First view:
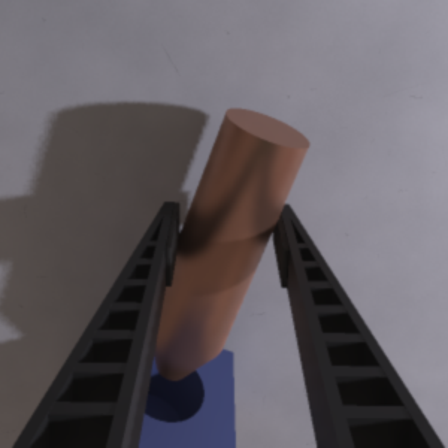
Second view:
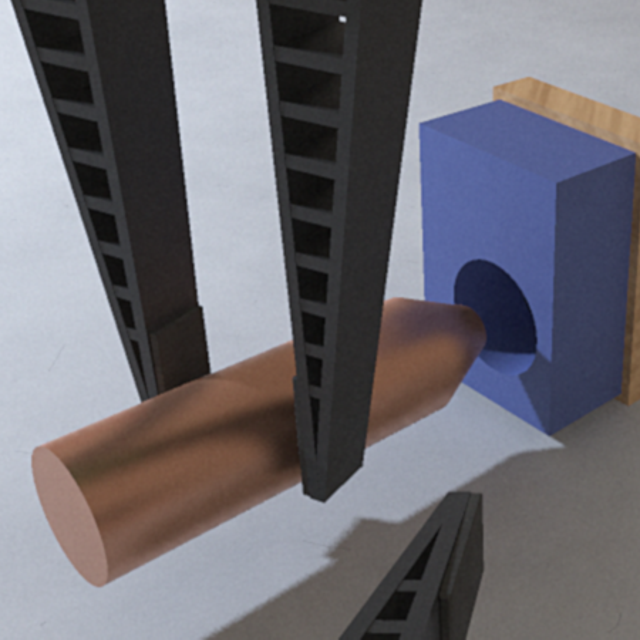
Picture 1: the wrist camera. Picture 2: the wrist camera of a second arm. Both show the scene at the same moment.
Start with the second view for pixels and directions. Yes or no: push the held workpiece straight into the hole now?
Yes. It's lined up and straight, so push it straight in.
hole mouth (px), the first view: (164, 383)
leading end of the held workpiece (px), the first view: (171, 366)
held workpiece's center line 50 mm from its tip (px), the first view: (214, 260)
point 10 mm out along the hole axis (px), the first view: (172, 363)
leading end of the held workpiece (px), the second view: (470, 328)
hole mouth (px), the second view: (494, 317)
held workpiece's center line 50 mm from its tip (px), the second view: (306, 405)
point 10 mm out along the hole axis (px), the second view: (465, 331)
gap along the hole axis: 9 mm
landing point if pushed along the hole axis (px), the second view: (494, 316)
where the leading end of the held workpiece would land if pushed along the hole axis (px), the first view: (164, 384)
